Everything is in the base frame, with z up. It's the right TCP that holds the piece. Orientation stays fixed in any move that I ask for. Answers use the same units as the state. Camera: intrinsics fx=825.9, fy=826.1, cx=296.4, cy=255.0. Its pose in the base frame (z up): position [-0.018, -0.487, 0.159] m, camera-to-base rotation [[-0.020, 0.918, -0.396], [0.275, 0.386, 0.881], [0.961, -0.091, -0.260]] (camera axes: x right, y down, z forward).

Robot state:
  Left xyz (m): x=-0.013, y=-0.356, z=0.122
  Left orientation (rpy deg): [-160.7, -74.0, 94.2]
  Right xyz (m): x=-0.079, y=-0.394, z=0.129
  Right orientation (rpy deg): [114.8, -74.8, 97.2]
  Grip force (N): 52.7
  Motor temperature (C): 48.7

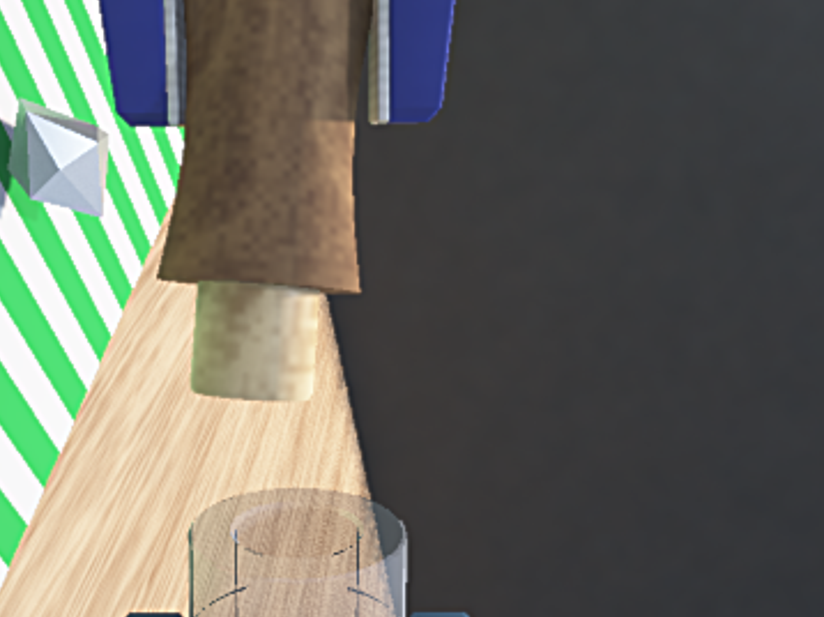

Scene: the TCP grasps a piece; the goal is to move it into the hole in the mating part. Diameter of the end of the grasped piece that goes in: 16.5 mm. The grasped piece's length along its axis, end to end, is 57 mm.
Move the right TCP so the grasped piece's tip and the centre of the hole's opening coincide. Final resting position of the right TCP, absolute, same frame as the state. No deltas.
x=-0.063, y=-0.380, z=0.132

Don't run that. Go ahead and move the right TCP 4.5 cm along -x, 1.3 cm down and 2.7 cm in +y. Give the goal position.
x=-0.124, y=-0.367, z=0.116
